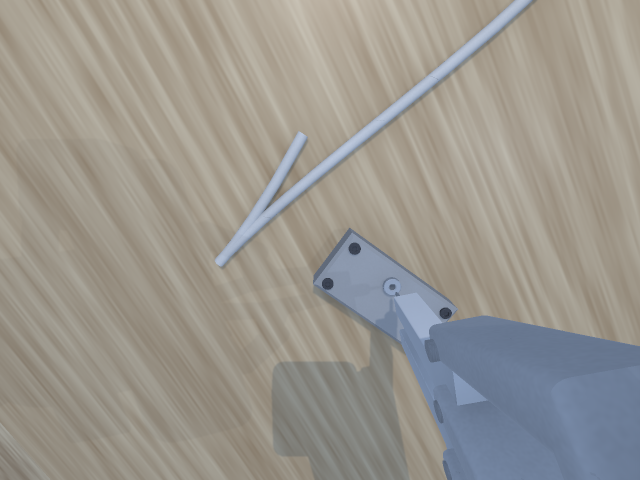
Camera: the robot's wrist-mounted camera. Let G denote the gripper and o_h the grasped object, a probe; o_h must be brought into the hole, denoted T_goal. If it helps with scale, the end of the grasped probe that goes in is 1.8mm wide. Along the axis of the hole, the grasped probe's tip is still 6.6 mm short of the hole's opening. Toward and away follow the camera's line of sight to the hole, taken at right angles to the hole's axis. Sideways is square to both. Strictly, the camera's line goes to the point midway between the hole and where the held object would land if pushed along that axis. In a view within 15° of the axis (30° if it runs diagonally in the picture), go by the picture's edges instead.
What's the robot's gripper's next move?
It's lined up and straight, so slide it straight in.
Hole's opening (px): (392, 287)
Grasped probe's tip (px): (395, 292)
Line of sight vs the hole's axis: 24°
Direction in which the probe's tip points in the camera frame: [0.01, -0.22, 0.98]
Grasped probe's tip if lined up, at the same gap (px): (395, 292)
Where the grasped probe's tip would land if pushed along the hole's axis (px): (392, 287)
